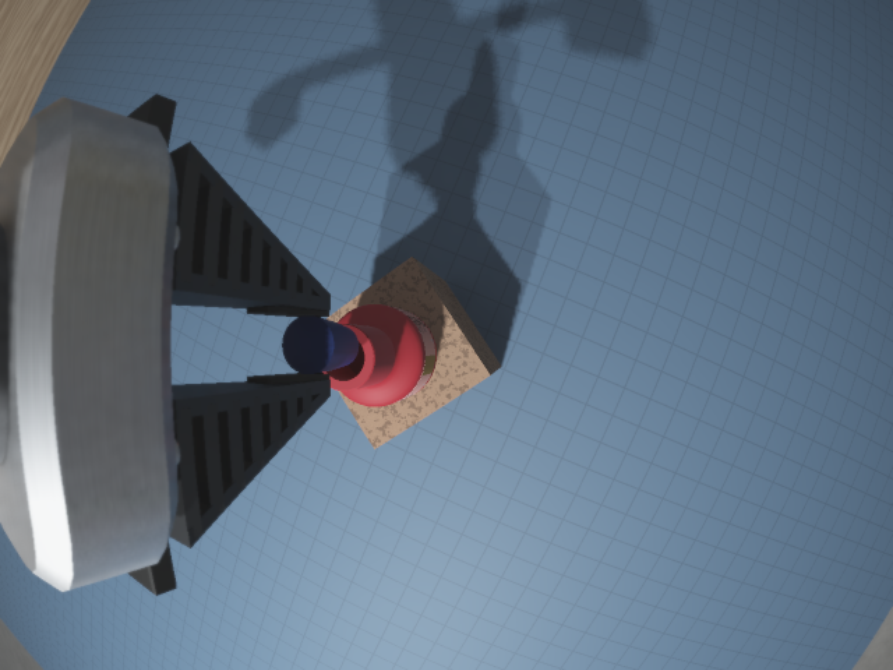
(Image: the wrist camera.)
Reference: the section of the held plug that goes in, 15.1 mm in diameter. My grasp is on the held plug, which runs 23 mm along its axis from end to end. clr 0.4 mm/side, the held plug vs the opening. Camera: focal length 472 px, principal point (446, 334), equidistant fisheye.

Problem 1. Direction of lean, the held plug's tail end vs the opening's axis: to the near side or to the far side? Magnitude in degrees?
0.0 deg
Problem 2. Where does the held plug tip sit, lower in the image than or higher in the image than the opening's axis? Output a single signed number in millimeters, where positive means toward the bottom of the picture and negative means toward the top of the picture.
-3.7
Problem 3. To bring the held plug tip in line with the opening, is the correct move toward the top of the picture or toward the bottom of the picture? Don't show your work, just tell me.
Down
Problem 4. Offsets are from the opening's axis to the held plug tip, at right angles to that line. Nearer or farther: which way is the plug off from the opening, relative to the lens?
Nearer
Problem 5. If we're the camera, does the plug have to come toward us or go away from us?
away from us
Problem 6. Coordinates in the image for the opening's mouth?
(342, 357)
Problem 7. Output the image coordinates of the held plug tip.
(340, 346)
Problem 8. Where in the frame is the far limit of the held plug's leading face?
(321, 346)
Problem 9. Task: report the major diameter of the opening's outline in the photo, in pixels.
47
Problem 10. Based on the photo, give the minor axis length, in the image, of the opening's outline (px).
43
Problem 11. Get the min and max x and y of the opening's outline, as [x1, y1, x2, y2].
[321, 333, 364, 381]
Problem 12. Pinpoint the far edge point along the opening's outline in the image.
(321, 358)
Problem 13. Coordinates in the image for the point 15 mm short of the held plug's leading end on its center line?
(319, 345)
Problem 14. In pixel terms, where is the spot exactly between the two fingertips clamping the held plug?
(318, 345)
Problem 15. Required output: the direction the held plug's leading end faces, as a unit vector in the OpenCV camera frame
[0.18, 0.04, 0.98]
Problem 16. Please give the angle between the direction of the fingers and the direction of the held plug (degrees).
16.5
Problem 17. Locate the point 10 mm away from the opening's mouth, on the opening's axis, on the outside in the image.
(330, 358)
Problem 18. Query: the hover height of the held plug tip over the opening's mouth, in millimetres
9.0
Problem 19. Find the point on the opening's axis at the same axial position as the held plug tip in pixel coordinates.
(331, 358)
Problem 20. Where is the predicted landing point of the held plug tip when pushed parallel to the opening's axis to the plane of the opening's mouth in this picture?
(350, 346)
